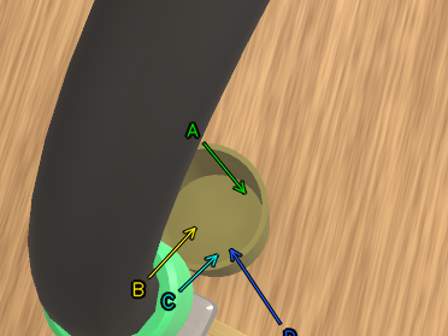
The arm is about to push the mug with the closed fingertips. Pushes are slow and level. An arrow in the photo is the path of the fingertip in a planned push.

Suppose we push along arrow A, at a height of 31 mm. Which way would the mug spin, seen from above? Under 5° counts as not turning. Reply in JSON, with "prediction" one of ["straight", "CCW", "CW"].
{"prediction": "CW"}
